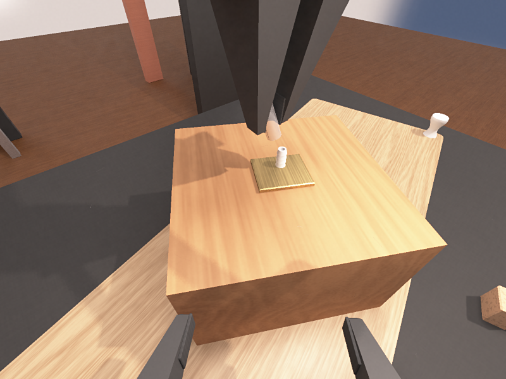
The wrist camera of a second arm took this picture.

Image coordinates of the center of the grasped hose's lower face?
(274, 136)
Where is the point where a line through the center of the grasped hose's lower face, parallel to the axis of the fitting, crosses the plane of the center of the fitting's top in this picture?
(273, 146)
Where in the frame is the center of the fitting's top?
(282, 149)
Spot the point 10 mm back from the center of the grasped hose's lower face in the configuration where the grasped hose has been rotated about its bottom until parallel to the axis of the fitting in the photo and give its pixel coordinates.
(275, 123)
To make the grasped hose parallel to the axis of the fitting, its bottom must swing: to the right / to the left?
Left
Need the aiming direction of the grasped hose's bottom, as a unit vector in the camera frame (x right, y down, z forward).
[0.31, 0.68, 0.67]
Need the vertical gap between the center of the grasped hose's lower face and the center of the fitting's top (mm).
8.4 mm
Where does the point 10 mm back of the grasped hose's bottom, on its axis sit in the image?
(270, 124)
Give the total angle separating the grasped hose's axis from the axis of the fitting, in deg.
19 deg
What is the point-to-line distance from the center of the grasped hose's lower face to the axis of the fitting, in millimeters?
7.0 mm
